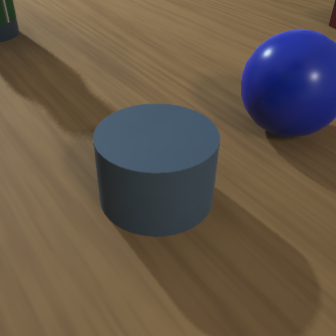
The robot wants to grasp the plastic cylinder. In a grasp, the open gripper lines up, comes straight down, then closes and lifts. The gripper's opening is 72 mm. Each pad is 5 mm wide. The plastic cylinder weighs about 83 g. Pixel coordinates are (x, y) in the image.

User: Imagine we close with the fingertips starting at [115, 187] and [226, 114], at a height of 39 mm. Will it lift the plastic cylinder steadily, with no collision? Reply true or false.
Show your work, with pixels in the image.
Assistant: Way in: clear.
Between the pads: nothing. They close 2 mm short of it.
Answer: false
